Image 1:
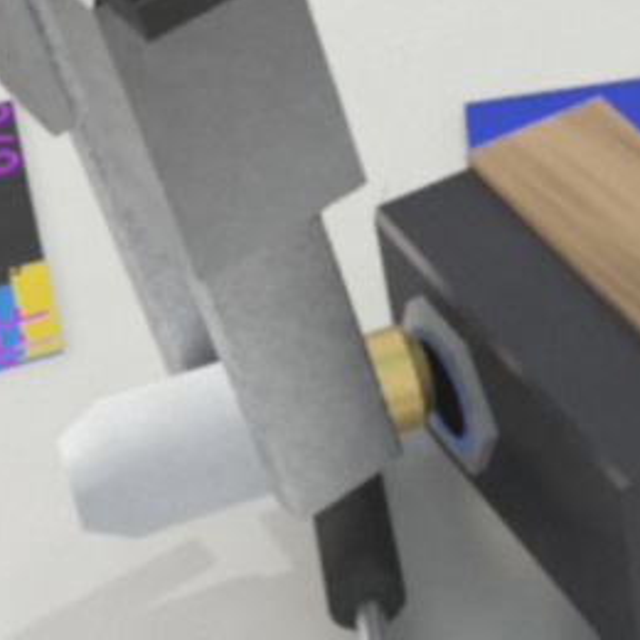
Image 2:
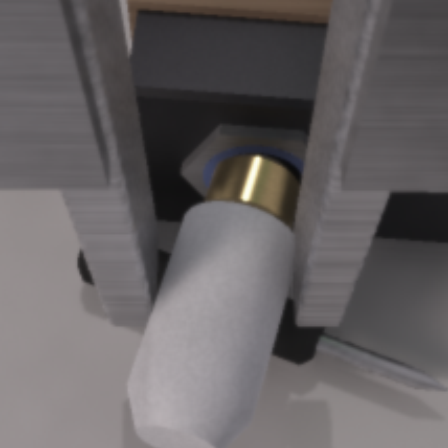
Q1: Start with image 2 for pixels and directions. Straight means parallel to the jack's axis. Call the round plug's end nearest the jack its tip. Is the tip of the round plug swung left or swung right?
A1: It's swung right.
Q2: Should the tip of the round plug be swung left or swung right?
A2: It should be swung left.
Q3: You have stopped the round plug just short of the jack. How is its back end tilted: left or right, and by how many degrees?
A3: Left, 10.6°
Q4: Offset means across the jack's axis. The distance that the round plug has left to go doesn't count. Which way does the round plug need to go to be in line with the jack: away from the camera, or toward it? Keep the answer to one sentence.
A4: It needs to go away from the camera.
